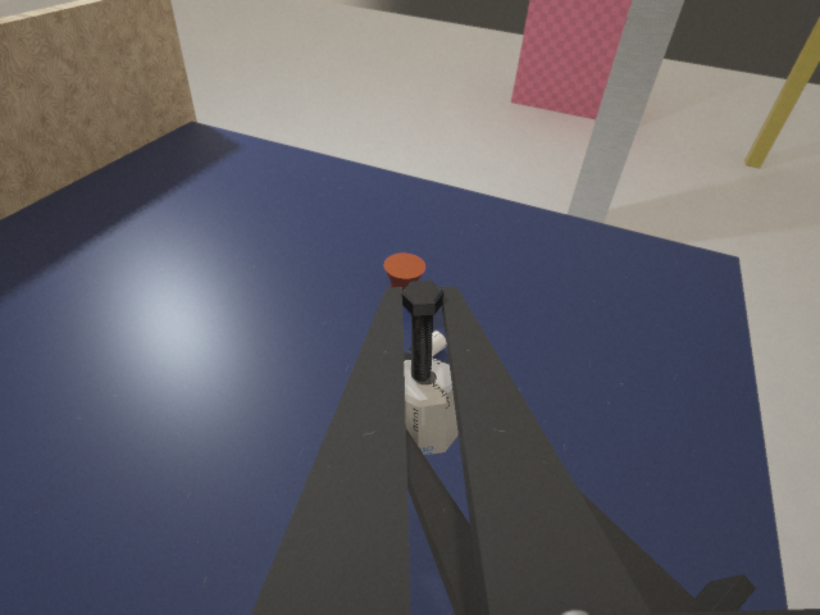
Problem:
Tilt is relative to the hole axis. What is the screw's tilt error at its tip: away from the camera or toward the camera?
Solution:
The tip is off by 4.2° away from the camera.

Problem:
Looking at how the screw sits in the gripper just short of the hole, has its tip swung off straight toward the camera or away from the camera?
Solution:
Its tip has swung 4.2° away from the camera.

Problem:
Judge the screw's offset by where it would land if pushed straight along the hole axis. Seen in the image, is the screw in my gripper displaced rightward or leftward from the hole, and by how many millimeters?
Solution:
Leftward, 1.7 mm

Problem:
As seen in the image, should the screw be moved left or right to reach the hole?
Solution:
Right
